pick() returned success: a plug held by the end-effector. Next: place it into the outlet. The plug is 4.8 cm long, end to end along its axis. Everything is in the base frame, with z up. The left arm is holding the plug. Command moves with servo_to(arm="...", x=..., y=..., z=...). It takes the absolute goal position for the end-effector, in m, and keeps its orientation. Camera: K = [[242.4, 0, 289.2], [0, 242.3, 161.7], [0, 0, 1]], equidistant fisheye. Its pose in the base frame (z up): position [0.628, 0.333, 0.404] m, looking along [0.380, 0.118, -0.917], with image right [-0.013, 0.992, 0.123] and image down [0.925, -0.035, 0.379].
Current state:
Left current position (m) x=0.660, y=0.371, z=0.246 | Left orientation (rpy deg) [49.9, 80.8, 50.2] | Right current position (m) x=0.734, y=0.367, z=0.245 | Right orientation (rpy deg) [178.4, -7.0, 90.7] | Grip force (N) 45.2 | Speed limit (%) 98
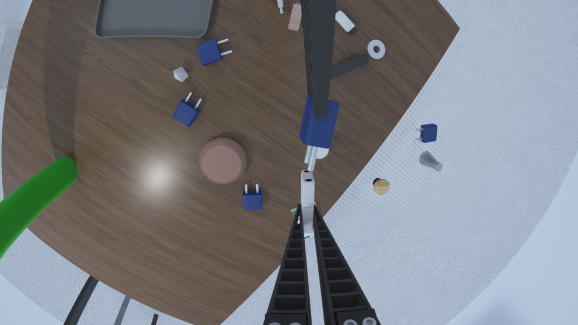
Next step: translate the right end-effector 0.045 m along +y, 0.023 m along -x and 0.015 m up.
servo_to(arm="right", x=0.711, y=0.412, z=0.260)
